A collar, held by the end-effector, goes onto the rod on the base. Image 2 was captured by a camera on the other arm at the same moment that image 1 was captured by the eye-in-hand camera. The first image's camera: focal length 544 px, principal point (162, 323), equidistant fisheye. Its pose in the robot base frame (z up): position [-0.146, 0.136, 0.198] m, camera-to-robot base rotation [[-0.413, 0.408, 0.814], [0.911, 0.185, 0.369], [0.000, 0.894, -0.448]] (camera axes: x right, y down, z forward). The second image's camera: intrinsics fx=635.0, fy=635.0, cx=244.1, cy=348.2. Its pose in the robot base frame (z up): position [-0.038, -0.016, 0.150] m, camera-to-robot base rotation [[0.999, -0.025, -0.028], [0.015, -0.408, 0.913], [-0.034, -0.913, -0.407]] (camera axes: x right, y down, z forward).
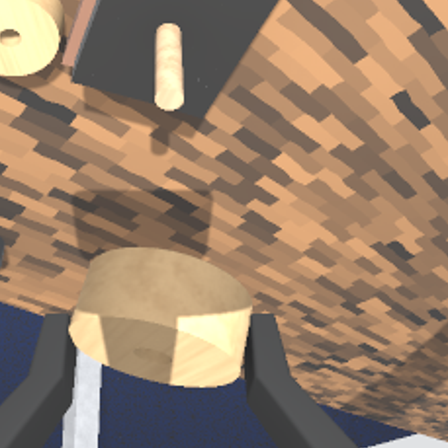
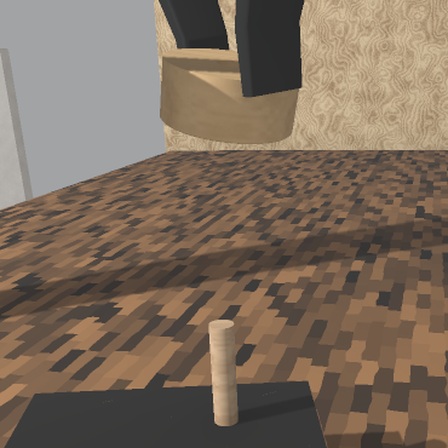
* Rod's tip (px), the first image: (169, 99)
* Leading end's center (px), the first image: (169, 292)
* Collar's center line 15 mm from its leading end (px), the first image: (154, 351)
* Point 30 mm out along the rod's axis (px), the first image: (170, 172)
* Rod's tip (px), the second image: (221, 324)
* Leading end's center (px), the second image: (226, 122)
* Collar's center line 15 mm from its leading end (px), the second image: (232, 68)
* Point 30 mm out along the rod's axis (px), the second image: (216, 235)
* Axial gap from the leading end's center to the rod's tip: 63.1 mm
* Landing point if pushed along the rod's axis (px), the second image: (235, 321)
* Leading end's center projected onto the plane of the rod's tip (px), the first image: (167, 111)
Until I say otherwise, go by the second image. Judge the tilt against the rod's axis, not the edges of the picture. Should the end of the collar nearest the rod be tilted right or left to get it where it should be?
right
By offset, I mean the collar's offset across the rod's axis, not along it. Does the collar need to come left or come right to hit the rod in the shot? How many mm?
Left, 4.6 mm
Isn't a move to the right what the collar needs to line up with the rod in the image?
No
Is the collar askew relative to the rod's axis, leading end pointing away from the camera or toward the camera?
Away
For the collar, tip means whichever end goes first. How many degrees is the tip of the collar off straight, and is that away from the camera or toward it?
11.1°, away from the camera
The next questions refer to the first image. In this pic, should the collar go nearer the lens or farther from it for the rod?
Nearer
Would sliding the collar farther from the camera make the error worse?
Yes
